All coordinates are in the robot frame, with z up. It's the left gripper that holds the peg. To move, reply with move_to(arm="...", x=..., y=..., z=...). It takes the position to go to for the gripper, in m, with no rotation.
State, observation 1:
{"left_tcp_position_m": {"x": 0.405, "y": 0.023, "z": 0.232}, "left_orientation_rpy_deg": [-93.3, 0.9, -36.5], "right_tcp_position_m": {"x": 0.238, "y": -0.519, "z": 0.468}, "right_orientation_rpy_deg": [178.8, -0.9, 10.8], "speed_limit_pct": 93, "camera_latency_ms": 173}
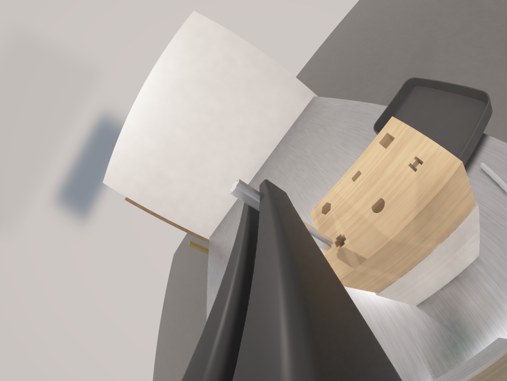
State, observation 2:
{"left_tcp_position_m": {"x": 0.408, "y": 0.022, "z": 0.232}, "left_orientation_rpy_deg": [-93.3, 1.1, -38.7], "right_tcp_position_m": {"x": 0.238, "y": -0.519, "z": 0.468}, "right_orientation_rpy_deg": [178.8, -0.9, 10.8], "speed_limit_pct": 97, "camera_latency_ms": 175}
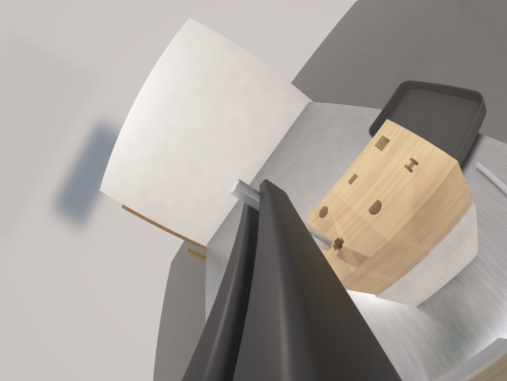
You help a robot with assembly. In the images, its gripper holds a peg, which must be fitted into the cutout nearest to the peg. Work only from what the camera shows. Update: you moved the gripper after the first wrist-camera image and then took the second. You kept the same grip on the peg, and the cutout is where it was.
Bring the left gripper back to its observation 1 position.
move_to(arm="left", x=0.405, y=0.023, z=0.232)
